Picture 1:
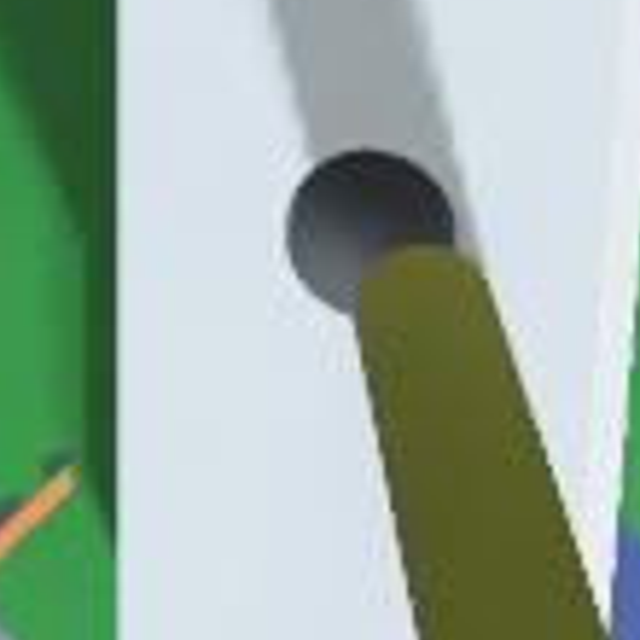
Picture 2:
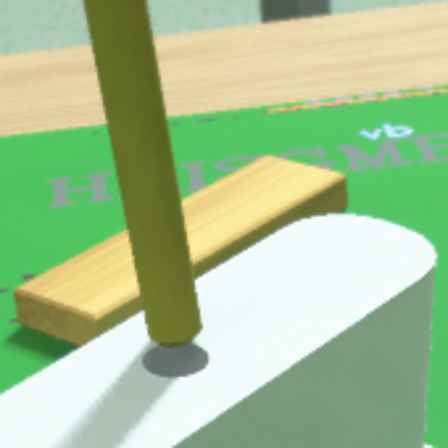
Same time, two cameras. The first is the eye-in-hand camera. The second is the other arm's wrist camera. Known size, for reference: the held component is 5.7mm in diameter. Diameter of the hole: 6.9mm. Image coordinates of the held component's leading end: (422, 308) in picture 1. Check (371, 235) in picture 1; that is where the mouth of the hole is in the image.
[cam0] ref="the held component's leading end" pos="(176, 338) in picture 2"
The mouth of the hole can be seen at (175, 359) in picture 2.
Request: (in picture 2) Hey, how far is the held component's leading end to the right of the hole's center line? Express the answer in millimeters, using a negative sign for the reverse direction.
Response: 0
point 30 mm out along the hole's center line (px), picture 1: (303, 518)
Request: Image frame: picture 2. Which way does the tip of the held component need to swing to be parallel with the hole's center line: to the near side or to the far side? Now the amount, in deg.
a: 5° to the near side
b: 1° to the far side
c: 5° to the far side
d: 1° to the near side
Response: c
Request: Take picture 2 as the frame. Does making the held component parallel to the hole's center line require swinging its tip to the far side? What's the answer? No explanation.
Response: yes
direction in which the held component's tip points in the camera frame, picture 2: [0.13, 0.80, 0.59]
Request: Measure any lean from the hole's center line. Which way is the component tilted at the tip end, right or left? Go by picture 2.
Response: Right
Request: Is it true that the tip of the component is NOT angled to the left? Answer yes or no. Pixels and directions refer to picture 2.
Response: yes
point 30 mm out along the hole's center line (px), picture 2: (158, 64)
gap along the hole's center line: 0 mm
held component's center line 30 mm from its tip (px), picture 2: (122, 40)
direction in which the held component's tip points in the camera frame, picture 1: [-0.15, -0.48, 0.86]
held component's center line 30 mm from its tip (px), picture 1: (500, 598)
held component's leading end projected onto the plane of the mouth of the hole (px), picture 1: (423, 305)
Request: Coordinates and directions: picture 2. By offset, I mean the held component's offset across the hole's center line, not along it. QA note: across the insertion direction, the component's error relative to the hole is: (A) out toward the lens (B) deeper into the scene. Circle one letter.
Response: B
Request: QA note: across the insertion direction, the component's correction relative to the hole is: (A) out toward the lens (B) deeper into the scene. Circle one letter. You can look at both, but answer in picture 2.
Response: A
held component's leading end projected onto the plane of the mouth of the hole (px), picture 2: (176, 341)
